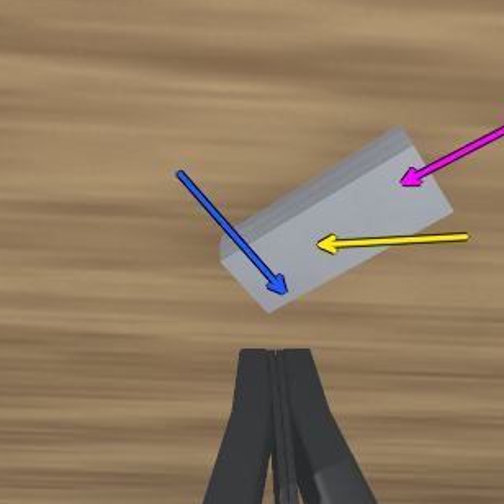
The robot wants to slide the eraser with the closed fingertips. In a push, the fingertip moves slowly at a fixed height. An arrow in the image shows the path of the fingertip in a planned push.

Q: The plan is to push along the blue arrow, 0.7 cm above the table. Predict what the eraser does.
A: It slides, and turns counterclockwise by about 50° (seen from above).
